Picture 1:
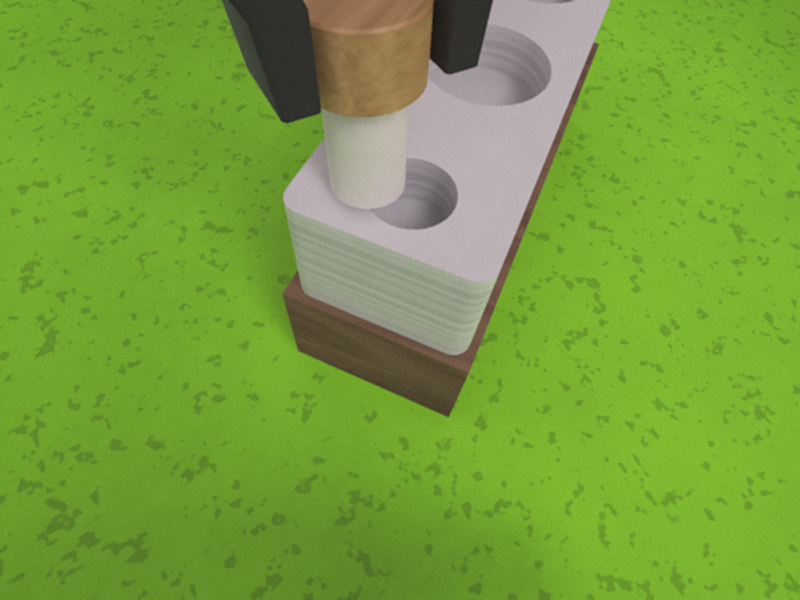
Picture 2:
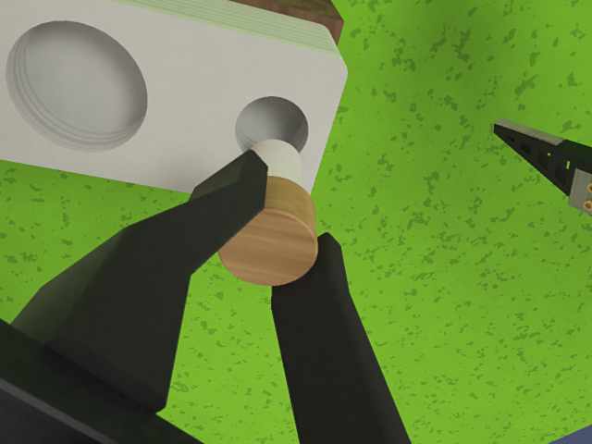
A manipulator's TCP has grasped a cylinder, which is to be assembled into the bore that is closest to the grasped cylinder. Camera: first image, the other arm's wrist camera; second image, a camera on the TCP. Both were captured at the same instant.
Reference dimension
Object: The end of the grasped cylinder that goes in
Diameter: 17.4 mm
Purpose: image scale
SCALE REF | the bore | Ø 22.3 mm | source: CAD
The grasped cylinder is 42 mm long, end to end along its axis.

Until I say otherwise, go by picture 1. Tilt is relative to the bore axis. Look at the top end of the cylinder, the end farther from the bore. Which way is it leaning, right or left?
Left
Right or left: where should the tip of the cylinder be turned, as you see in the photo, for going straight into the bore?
left
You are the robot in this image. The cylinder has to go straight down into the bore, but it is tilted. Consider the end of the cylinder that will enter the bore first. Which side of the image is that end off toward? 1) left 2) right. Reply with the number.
2
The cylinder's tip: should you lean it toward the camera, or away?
away
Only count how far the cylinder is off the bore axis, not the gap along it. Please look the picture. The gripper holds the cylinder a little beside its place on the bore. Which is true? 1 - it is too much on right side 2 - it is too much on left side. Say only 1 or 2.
2
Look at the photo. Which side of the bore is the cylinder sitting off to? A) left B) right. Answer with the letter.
A
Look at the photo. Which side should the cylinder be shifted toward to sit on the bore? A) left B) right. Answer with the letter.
B
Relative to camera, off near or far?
Far
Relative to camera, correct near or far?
Near
